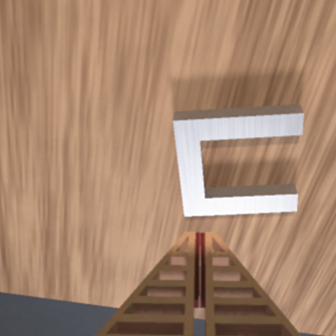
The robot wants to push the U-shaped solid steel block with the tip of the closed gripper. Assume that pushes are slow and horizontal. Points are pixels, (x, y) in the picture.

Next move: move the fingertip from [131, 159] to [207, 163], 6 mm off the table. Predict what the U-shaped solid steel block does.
It slides along with almost no turn.
